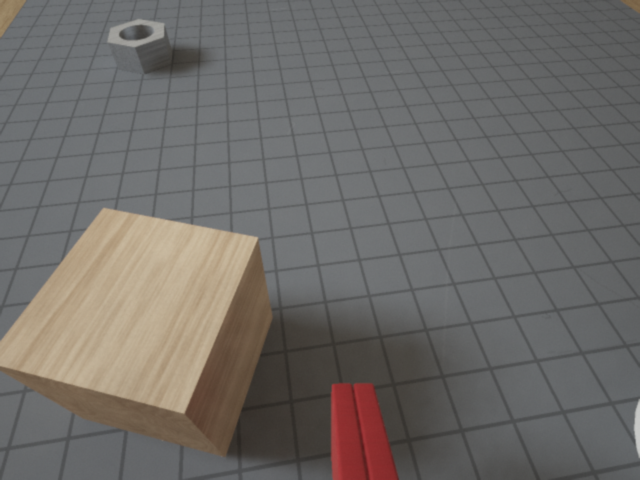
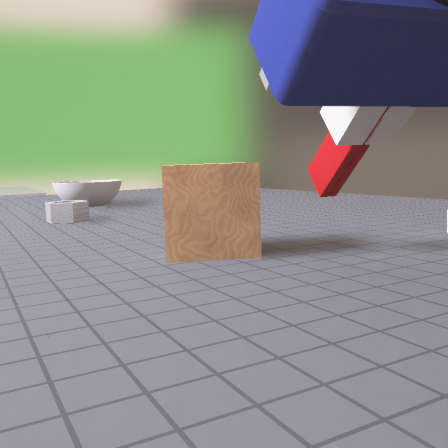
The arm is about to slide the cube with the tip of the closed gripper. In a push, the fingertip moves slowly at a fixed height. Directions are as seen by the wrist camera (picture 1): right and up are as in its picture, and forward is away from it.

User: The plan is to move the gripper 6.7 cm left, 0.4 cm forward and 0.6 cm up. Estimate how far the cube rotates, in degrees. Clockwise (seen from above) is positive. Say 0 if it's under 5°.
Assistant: 36
